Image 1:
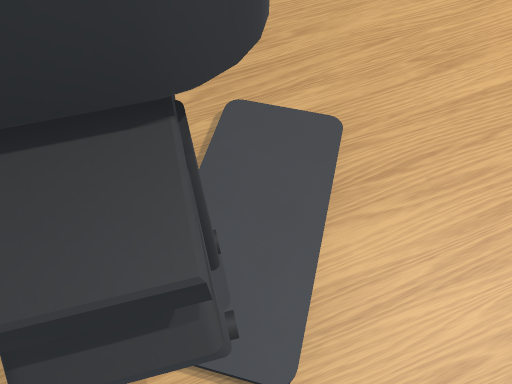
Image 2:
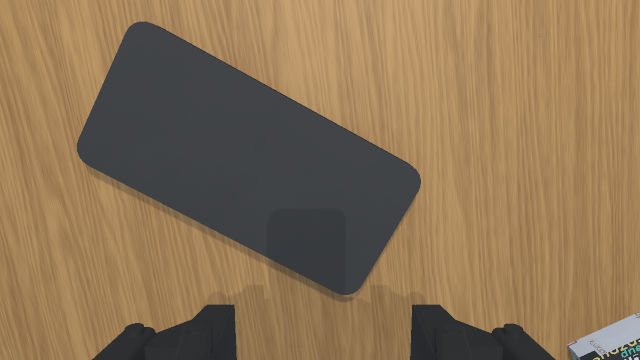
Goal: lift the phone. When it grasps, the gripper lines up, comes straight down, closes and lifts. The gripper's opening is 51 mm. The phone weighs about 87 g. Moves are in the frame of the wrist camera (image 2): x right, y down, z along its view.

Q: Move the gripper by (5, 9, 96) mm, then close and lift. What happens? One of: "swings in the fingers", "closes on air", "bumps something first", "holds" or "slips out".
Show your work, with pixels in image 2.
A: Open fingertips: (281, 287) and (383, 287)
Their height above the table: 13 mm
Way in: clear.
Between the pads: nothing. They close 4 mm short of it.
Answer: closes on air

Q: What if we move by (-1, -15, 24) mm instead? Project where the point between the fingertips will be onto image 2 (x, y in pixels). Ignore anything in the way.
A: (318, 266)

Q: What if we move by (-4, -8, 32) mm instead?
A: (311, 282)

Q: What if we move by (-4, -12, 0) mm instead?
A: (309, 293)

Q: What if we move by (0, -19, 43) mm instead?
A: (322, 246)
